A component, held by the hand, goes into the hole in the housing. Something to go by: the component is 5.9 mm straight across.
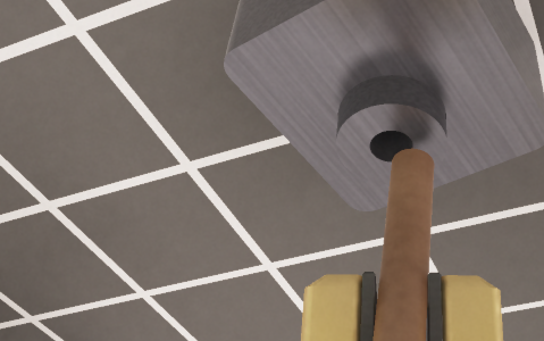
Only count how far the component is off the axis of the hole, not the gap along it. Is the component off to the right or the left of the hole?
It's off to the right.
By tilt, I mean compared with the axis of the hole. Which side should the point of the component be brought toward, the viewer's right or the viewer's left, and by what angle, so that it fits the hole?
The viewer's left, 3°
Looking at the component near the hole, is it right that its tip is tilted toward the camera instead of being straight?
No
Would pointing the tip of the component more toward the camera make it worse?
No
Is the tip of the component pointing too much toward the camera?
No
